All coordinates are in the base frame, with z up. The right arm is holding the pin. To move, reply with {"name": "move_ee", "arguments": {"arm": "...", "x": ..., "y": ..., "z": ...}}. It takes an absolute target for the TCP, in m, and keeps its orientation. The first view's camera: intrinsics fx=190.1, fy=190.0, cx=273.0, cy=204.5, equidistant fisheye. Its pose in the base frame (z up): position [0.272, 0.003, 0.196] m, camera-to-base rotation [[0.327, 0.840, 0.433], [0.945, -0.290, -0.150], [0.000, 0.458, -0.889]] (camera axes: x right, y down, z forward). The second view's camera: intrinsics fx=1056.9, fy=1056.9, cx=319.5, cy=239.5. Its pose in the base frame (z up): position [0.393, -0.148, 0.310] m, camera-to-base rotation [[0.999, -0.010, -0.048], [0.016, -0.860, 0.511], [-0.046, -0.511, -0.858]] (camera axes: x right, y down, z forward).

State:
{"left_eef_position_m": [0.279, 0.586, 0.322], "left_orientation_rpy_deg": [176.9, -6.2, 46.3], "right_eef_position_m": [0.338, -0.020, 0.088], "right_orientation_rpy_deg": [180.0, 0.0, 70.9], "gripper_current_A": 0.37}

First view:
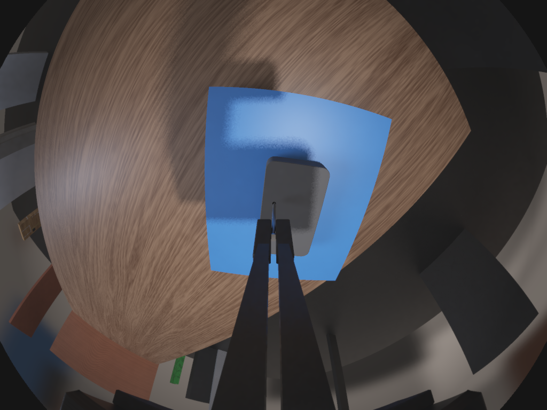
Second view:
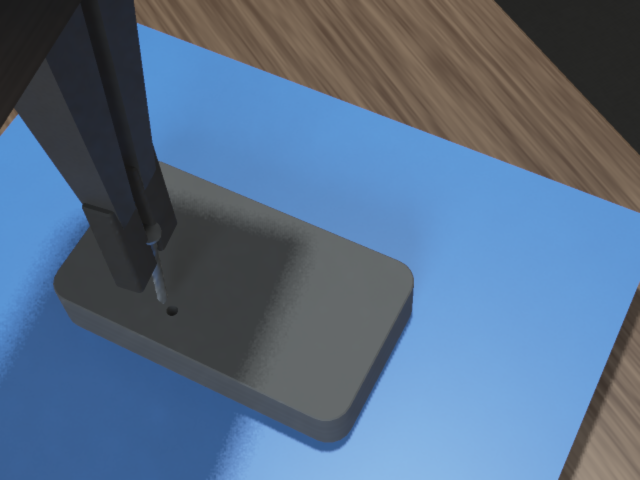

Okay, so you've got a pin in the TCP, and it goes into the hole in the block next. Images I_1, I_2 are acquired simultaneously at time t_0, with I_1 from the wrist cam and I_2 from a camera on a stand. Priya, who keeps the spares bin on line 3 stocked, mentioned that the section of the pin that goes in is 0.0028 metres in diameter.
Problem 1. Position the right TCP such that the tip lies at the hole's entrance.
{"name": "move_ee", "arguments": {"arm": "right", "x": 0.340, "y": -0.021, "z": 0.085}}

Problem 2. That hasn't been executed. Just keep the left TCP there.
{"name": "move_ee", "arguments": {"arm": "left", "x": 0.279, "y": 0.586, "z": 0.322}}

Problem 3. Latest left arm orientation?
[176.9, -6.2, 46.3]
